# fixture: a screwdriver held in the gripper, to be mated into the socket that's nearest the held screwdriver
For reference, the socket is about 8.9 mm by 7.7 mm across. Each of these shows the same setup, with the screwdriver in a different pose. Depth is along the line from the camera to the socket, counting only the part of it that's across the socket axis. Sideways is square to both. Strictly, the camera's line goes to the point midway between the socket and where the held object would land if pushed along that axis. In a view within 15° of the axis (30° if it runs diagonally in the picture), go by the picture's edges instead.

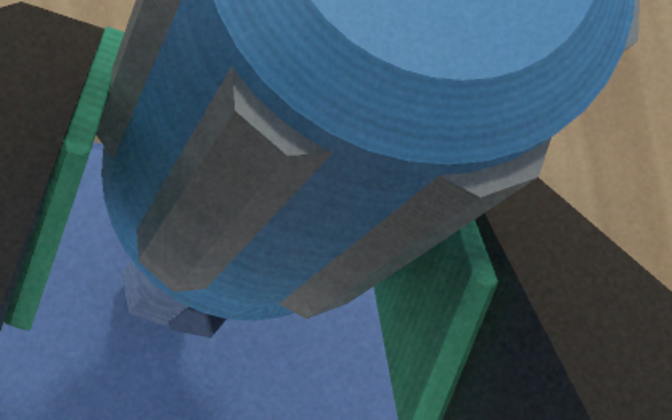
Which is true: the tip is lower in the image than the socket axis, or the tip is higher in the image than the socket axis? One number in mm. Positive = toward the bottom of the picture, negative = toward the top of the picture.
-1

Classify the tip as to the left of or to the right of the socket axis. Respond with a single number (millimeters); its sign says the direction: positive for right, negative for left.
-4

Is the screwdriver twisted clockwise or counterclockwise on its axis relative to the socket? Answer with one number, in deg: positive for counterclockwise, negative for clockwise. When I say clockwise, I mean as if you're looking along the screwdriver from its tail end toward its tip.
-7

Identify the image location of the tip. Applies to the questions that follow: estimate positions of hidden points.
(157, 288)

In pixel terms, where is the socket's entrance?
(197, 297)

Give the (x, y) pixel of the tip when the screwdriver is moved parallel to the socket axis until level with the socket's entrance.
(157, 289)

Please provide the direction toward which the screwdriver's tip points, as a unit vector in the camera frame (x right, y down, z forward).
[-0.20, 0.40, 0.90]

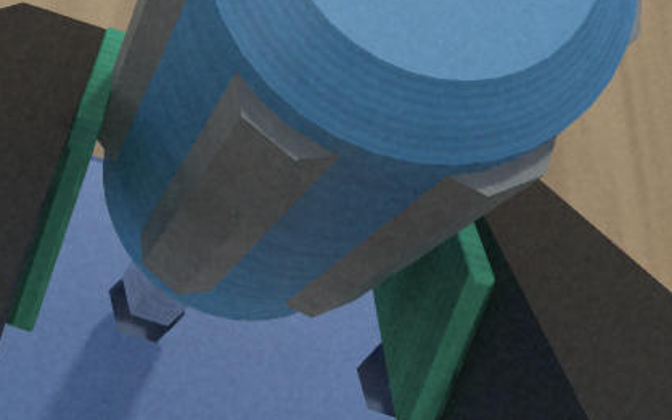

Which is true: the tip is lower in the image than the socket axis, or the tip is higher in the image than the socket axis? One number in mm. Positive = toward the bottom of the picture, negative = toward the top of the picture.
0

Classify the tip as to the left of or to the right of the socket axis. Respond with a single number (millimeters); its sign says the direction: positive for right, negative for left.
0

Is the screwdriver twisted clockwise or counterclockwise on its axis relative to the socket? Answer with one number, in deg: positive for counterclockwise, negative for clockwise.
0

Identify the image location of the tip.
(157, 288)

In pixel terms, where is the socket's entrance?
(147, 302)

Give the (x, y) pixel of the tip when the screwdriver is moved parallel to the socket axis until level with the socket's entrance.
(147, 302)

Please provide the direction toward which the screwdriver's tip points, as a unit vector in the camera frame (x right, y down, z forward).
[-0.20, 0.40, 0.90]

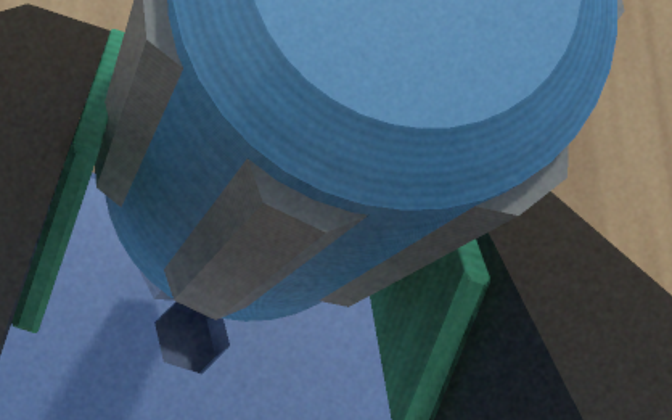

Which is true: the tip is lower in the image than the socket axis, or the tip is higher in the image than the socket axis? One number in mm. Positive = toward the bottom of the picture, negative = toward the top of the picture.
-5

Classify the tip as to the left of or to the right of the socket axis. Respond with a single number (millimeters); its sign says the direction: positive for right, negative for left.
-4

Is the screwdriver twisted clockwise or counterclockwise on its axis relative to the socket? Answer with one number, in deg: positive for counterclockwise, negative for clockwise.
15

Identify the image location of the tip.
(173, 267)

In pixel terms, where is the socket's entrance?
(192, 333)

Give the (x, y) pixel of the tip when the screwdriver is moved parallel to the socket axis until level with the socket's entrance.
(159, 284)

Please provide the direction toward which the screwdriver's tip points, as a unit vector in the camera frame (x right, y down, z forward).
[-0.17, 0.36, 0.92]

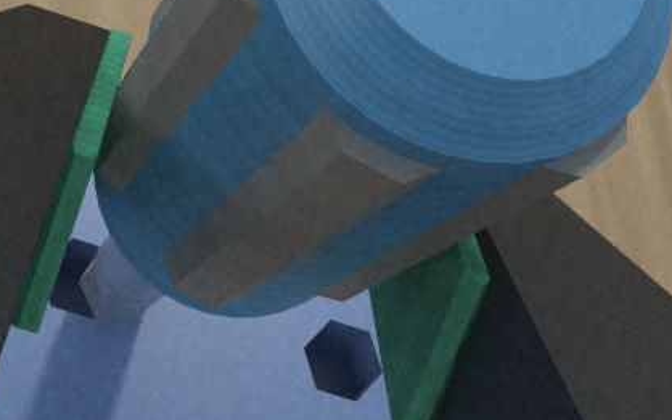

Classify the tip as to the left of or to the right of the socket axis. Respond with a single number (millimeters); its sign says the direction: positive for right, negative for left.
3

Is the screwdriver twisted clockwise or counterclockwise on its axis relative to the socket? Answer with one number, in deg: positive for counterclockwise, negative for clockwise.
14

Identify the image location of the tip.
(115, 285)

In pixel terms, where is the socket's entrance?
(82, 277)

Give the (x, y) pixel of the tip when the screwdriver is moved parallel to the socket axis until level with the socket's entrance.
(114, 287)

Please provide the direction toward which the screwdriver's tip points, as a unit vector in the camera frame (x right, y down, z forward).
[-0.27, 0.39, 0.88]

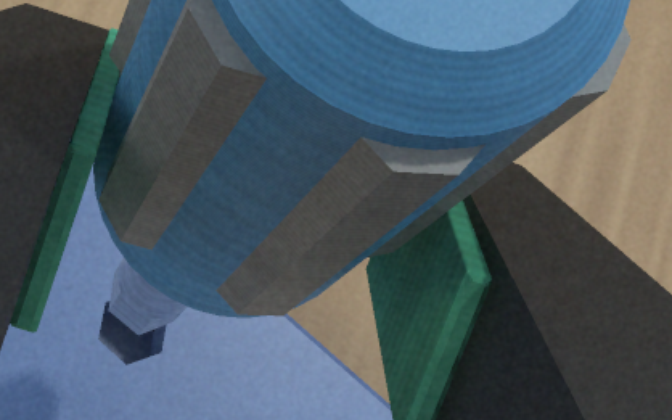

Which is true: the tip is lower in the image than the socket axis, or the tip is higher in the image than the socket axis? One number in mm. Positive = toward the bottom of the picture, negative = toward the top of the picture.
2

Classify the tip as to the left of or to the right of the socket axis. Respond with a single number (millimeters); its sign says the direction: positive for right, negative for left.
-3

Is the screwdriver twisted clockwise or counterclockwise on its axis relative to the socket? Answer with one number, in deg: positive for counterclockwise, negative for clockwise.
2

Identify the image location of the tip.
(143, 297)

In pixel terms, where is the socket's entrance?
(133, 327)

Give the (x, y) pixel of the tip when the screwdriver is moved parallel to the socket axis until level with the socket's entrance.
(110, 341)

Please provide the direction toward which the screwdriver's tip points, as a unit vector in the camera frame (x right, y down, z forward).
[-0.21, 0.42, 0.88]

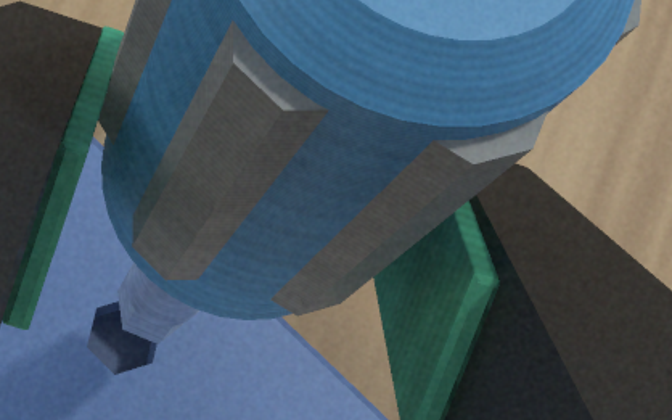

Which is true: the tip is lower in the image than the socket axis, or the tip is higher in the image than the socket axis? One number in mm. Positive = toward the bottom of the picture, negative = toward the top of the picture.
-1

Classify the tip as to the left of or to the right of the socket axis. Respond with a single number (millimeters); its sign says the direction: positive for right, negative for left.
1

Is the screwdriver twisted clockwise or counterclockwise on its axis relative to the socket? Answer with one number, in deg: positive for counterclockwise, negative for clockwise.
21

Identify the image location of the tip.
(152, 306)

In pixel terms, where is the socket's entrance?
(124, 335)

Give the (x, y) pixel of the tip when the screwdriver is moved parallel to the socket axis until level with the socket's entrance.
(137, 324)

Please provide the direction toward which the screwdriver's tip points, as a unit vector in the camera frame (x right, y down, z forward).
[-0.21, 0.43, 0.88]

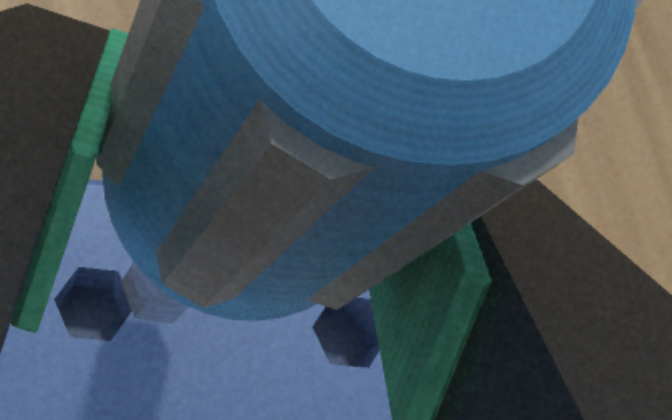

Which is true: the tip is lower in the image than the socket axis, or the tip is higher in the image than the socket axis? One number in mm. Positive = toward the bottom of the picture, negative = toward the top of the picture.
0

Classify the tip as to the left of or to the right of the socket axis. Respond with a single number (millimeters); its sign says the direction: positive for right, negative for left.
6

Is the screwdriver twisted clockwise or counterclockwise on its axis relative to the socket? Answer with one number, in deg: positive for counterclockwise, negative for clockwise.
-2

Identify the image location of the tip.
(157, 288)

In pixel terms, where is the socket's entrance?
(94, 303)

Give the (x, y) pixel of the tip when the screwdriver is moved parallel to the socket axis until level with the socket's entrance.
(148, 307)

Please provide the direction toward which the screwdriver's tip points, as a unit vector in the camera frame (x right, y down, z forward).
[-0.20, 0.40, 0.90]

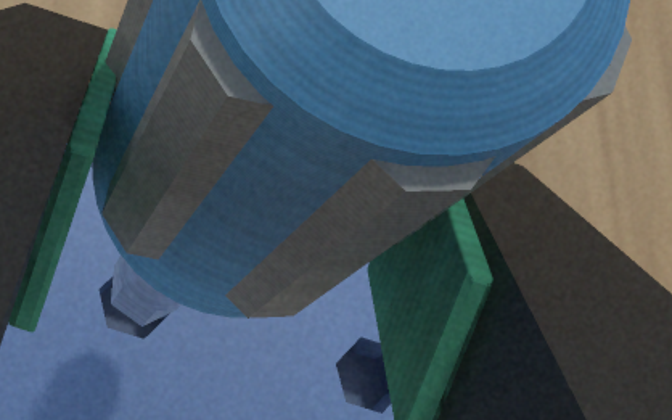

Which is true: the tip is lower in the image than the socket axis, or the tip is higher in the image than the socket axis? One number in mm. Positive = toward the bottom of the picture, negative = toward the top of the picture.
2

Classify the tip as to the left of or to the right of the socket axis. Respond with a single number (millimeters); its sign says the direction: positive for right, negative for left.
-1

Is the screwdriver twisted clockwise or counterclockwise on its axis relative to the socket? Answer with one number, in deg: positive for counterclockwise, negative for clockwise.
-18

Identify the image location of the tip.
(144, 288)

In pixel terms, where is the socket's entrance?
(135, 300)

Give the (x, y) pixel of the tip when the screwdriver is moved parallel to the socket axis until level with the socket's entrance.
(125, 314)

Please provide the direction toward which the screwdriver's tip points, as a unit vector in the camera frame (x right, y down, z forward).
[-0.21, 0.40, 0.89]
